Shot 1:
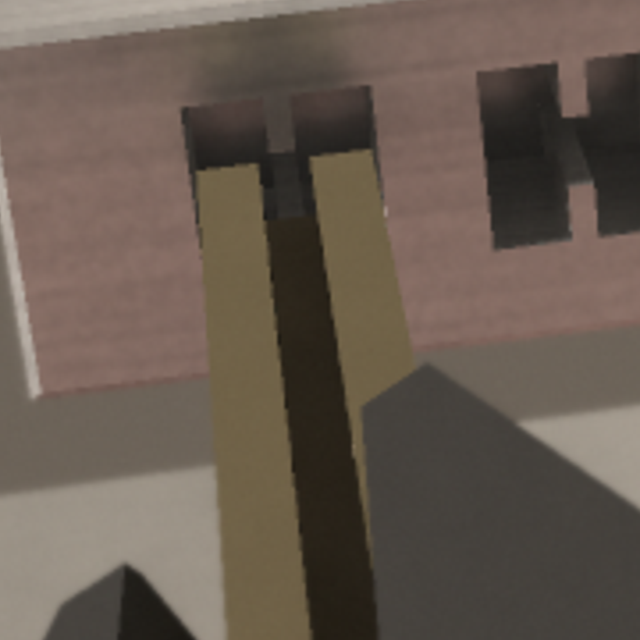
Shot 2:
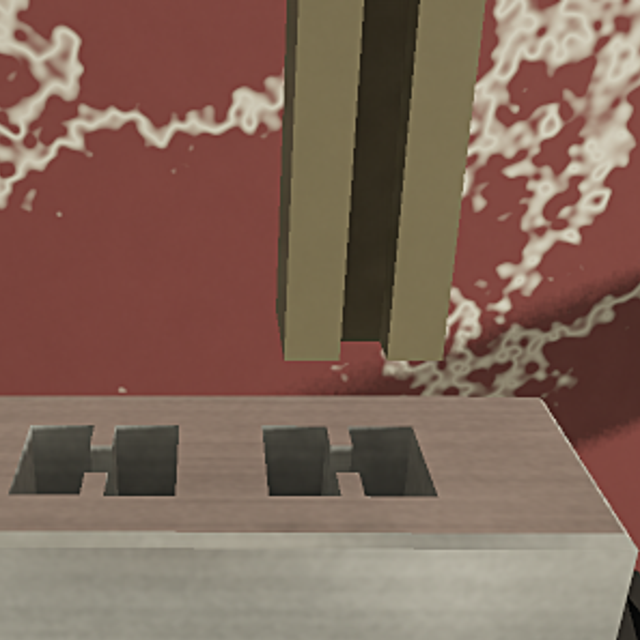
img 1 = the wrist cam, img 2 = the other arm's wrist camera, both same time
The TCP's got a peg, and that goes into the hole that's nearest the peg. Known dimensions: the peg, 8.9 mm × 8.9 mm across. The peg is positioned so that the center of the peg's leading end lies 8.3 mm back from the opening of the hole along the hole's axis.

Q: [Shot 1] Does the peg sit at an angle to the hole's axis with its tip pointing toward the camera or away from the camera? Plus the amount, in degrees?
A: Toward, 0.6°

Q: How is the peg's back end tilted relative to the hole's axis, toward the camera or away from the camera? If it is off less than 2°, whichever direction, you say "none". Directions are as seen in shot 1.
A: none

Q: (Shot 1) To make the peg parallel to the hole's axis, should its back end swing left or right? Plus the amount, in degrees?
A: Left, 0.3°

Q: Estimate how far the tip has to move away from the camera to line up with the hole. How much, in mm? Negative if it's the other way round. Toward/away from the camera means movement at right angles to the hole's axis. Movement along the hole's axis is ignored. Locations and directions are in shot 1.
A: 0.0
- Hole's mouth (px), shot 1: (287, 186)
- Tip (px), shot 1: (294, 241)
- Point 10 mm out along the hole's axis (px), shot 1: (295, 253)
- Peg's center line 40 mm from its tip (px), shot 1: (342, 604)
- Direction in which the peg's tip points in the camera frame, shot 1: [-0.09, -0.47, 0.88]
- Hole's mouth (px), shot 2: (344, 459)
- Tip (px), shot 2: (354, 334)
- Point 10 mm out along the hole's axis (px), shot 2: (356, 307)
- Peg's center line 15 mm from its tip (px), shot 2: (374, 60)
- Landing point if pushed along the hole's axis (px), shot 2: (344, 459)
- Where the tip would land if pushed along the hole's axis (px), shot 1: (287, 186)
